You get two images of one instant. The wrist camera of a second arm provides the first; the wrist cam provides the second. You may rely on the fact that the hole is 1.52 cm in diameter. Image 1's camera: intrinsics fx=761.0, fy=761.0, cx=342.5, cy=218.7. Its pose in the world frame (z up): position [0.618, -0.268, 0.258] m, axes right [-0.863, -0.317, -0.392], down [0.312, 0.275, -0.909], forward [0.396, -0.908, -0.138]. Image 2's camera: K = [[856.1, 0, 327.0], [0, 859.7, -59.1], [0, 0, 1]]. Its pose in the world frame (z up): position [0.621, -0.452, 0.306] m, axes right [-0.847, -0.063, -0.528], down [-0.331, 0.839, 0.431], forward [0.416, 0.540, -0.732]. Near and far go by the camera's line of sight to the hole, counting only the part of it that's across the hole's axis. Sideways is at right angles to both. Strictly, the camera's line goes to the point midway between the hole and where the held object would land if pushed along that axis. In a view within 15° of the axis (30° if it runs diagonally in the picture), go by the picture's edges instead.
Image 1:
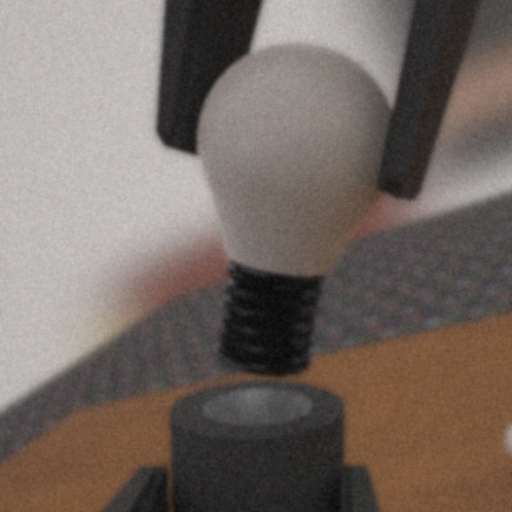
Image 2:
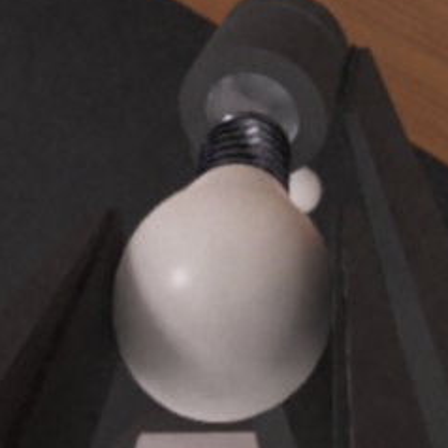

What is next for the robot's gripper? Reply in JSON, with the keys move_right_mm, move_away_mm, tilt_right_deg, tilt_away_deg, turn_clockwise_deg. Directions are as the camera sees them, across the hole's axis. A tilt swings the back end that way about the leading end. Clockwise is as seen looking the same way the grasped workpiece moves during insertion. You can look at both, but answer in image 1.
{"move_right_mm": -0.6, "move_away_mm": 1.7, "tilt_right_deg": -10, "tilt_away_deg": 3, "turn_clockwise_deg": 0}
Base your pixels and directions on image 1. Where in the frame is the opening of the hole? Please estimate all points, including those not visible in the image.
(257, 406)
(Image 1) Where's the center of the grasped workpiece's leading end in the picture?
(261, 360)
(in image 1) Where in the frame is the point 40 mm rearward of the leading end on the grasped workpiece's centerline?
(311, 69)
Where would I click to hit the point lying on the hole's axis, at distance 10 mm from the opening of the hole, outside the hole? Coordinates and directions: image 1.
(257, 336)
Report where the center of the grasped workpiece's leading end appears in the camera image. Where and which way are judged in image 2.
(247, 148)
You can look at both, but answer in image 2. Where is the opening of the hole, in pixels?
(251, 115)
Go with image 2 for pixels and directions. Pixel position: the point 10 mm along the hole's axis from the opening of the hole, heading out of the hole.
(234, 151)
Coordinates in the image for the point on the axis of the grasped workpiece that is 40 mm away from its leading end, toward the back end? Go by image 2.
(215, 361)
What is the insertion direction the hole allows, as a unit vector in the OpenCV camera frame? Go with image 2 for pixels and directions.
[0.18, -0.35, 0.92]
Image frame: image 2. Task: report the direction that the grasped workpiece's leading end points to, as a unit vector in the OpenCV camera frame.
[0.00, -0.35, 0.94]
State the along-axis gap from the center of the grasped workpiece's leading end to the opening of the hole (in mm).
7.0 mm
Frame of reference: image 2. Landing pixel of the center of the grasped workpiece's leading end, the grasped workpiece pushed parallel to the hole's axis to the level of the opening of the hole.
(258, 123)
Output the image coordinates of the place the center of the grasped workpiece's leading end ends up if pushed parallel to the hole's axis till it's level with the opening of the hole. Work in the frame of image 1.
(262, 409)
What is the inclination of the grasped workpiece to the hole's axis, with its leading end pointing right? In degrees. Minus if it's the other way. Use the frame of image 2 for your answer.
-9
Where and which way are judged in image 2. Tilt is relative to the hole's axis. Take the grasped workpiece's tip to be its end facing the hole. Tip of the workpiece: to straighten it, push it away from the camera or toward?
Toward
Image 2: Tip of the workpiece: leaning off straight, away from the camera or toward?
Away
